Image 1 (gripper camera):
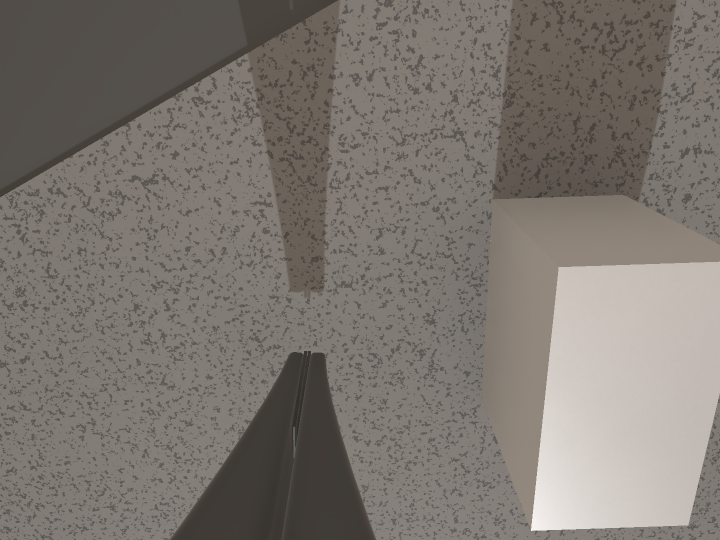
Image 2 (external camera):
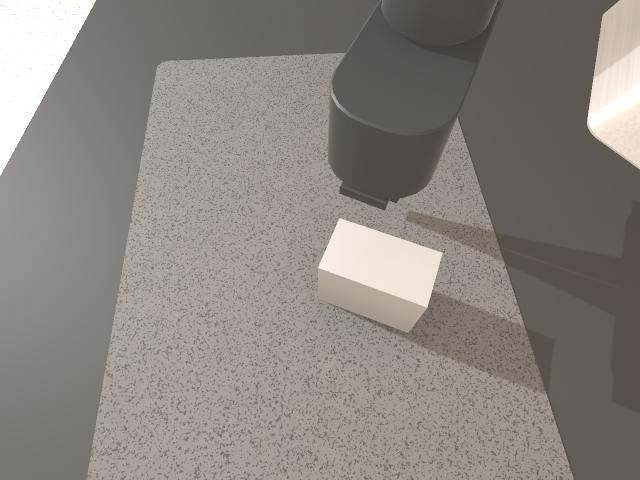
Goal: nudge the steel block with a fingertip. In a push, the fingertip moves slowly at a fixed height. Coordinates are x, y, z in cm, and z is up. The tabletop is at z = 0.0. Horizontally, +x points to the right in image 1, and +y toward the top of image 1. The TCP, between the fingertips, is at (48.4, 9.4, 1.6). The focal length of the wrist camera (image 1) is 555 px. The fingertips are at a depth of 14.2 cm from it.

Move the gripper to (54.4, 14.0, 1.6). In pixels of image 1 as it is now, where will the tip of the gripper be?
(569, 205)

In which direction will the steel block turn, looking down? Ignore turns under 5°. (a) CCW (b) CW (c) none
b

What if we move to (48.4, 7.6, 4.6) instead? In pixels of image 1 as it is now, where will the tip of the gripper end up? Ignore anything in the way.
(300, 527)

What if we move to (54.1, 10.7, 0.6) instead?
(528, 314)
